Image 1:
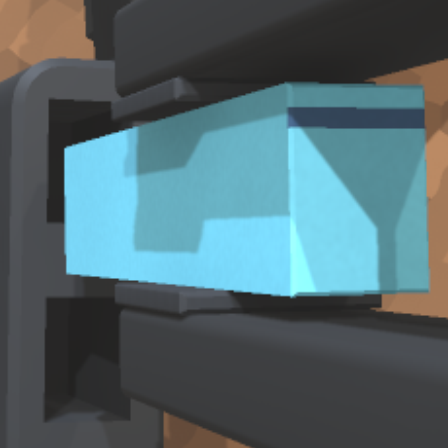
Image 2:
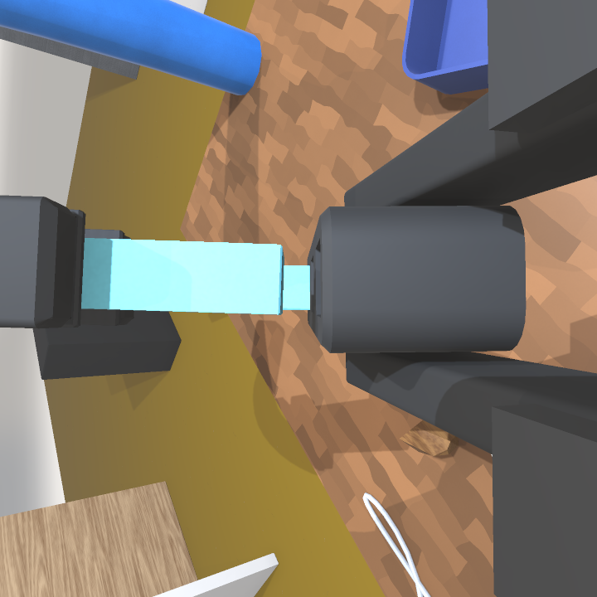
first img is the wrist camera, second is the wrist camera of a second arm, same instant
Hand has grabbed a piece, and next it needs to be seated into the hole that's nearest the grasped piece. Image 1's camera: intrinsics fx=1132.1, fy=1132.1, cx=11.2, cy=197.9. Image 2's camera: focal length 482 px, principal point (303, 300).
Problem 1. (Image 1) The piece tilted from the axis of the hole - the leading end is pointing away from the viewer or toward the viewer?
Away
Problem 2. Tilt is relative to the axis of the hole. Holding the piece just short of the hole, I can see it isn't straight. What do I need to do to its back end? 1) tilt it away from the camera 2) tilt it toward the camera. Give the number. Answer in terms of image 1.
1
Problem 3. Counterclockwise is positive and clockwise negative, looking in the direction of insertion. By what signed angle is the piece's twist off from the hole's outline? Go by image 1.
+2°
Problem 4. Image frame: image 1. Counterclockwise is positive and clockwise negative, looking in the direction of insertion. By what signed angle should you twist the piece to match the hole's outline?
-2°
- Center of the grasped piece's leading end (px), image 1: (107, 210)
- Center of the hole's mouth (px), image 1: (90, 162)
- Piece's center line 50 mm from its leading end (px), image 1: (287, 195)
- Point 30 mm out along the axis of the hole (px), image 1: (183, 143)
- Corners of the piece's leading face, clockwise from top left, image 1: (63, 148), (148, 148), (151, 271), (65, 273)
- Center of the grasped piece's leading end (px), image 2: (282, 282)
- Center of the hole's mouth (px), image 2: (317, 280)
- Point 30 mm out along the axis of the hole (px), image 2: (138, 281)
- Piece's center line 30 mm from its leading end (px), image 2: (115, 277)
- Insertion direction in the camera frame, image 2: [1.00, -0.01, 0.02]
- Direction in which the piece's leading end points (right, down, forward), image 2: [1.00, 0.03, 0.02]
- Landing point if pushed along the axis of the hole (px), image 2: (316, 282)
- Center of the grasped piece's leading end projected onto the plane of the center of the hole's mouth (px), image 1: (91, 211)
